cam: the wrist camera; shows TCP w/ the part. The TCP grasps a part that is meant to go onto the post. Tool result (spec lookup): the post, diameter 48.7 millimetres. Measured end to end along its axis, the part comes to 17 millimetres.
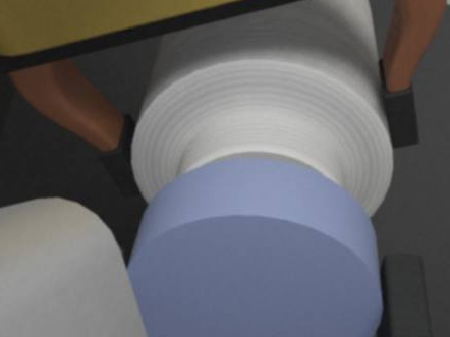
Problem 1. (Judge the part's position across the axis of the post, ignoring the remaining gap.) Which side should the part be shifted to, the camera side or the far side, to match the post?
The far side, 16 mm.

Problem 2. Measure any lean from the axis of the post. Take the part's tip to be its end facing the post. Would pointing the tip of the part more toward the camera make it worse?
No

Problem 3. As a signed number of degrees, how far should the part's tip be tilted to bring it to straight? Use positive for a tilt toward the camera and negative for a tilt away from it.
+3°

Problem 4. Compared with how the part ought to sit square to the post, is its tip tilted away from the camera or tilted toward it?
Away from the camera
